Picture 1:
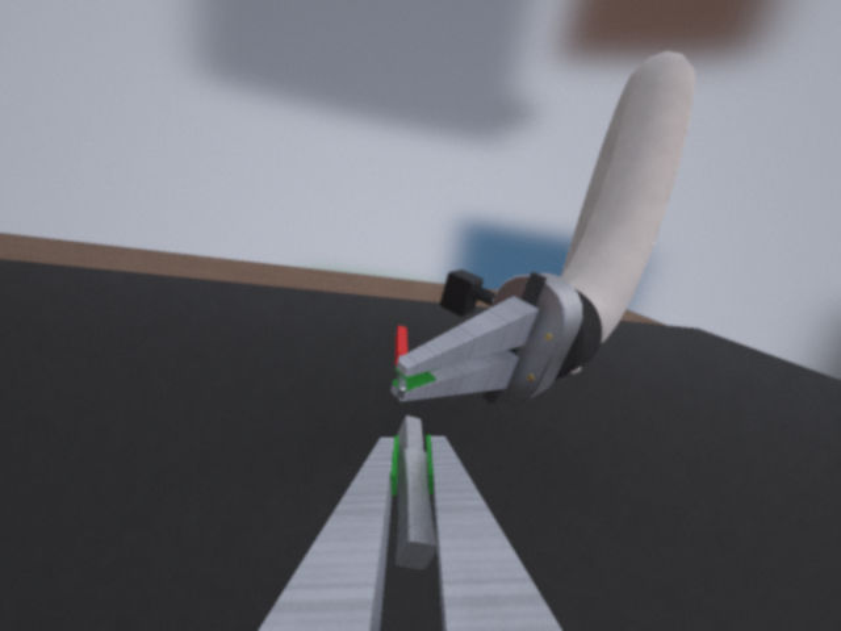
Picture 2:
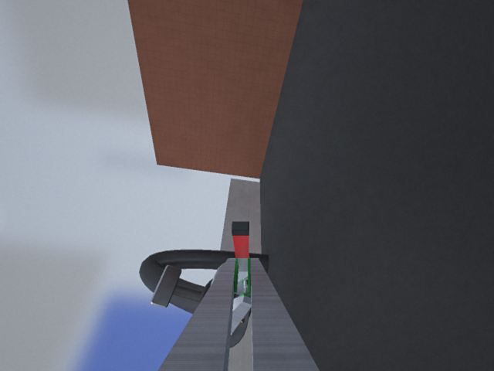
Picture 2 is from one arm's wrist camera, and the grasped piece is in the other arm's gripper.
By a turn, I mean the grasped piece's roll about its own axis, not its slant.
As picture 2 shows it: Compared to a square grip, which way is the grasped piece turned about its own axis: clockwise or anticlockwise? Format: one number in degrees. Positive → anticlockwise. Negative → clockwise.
23.1
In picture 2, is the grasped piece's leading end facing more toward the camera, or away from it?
Toward
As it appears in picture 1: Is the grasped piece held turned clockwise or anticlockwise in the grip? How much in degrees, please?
Clockwise, 23.1°
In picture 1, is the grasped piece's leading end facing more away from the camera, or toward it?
Away
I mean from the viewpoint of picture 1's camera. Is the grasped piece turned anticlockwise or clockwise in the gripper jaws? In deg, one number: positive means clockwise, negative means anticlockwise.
23.1
